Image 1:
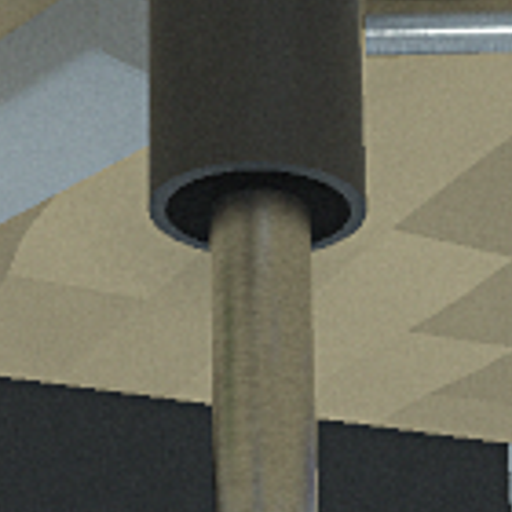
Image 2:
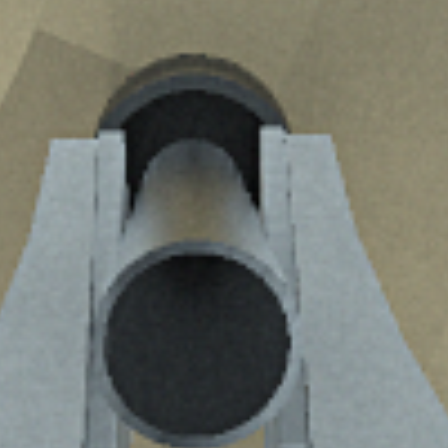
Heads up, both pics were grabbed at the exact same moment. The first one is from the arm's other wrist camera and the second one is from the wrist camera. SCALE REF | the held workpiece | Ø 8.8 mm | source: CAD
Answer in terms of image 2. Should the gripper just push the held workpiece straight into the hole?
Yes. It's lined up and straight, so guide it straight in.
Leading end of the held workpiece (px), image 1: [260, 211]
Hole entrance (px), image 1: [258, 213]
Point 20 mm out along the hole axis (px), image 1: [262, 430]
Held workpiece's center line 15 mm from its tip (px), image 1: [263, 374]
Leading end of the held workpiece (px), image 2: [192, 189]
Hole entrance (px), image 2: [194, 181]
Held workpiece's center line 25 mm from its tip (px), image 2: [193, 215]
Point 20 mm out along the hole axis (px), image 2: [194, 200]
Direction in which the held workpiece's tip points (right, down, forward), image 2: [-0.11, -0.05, 0.99]
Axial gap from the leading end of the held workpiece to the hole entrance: 0.2 mm
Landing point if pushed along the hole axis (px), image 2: [192, 189]
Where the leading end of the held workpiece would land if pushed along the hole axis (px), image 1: [260, 209]
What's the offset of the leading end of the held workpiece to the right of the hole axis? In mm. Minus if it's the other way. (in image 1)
0.2
